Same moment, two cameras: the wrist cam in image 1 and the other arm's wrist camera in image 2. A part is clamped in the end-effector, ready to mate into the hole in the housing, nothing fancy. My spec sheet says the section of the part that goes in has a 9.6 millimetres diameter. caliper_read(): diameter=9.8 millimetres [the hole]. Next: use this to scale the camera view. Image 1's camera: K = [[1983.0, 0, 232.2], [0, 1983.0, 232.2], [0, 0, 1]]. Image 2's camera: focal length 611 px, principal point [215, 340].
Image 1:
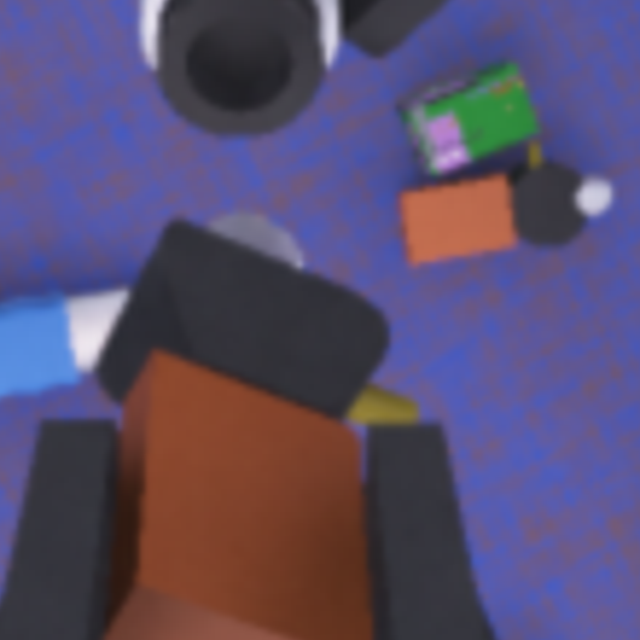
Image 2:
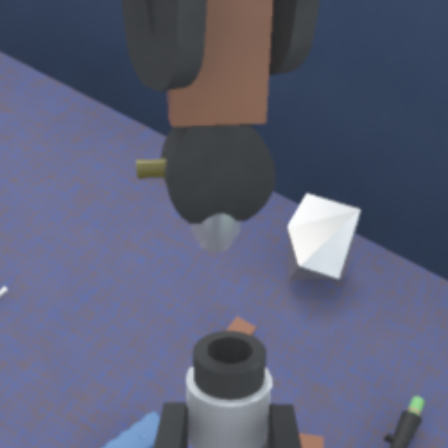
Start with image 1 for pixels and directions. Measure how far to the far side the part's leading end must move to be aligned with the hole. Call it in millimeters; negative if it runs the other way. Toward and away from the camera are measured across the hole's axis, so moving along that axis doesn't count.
-5
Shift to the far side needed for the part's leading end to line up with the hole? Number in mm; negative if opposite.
-5
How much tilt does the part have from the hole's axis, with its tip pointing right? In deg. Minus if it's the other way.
0
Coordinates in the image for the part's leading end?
[242, 242]
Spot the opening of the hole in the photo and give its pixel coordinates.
[239, 64]
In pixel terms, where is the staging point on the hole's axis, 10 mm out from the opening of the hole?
[238, 117]
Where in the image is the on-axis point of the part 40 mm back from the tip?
[239, 565]
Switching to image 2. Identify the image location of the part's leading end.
[215, 245]
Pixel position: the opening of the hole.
[229, 350]
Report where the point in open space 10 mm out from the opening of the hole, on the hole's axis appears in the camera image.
[230, 310]
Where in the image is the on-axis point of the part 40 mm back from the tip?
[217, 17]
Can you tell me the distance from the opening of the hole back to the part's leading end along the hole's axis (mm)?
23 mm
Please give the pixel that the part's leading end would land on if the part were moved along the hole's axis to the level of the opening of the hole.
[214, 339]
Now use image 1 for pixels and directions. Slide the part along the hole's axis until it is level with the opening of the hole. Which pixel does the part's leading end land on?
[243, 113]
